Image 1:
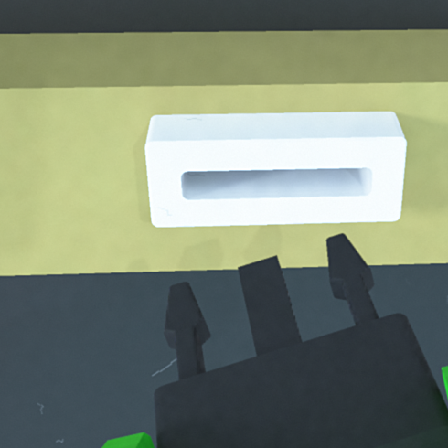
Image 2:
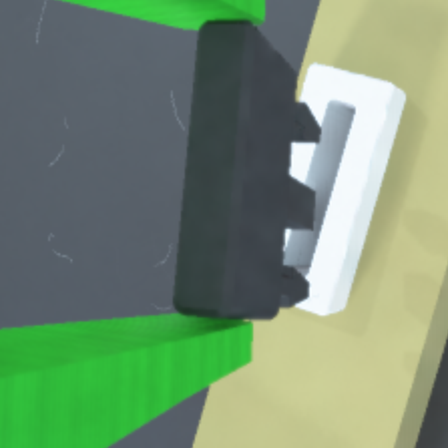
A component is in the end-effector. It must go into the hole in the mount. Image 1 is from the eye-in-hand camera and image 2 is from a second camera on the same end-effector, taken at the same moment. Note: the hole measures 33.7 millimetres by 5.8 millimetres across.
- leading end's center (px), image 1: (260, 269)
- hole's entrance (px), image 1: (277, 183)
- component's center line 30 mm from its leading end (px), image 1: (294, 408)
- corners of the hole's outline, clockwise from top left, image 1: (180, 171), (373, 167), (371, 196), (182, 200)
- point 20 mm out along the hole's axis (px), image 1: (283, 246)
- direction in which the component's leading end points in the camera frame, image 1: [-0.19, -0.55, 0.82]
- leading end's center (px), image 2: (302, 210)
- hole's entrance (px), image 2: (318, 188)
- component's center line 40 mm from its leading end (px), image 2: (222, 168)
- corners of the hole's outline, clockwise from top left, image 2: (328, 97), (357, 105), (307, 278), (279, 269)
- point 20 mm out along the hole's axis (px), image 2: (281, 181)
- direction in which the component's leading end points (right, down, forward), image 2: [0.23, 0.16, 0.96]
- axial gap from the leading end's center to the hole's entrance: 19.4 mm
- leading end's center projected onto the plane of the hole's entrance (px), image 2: (336, 213)
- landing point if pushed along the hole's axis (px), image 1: (257, 207)
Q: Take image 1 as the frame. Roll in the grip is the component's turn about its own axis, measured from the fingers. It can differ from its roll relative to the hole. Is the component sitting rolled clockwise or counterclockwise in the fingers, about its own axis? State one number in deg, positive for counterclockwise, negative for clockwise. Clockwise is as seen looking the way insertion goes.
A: 0
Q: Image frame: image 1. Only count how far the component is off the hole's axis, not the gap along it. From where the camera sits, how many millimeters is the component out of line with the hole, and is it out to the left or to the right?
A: 3.9 mm, to the left
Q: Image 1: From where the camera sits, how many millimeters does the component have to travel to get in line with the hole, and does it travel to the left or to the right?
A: 3.9 mm, to the right
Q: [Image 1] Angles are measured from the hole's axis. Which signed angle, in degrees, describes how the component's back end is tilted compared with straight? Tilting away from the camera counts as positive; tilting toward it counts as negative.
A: +3°
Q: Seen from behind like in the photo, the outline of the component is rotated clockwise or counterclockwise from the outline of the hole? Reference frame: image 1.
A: counterclockwise
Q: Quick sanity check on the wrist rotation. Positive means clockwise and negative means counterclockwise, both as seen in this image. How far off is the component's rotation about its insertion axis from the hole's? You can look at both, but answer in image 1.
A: -14°
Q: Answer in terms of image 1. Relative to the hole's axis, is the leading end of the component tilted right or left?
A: left
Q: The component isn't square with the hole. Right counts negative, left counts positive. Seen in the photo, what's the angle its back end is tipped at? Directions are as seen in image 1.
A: -7°
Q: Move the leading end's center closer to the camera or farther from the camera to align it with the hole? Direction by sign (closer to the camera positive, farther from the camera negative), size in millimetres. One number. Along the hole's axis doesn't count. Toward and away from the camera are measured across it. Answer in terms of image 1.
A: +4.6
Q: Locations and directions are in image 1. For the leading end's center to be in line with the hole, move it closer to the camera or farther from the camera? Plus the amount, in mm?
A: closer, 4.6 mm
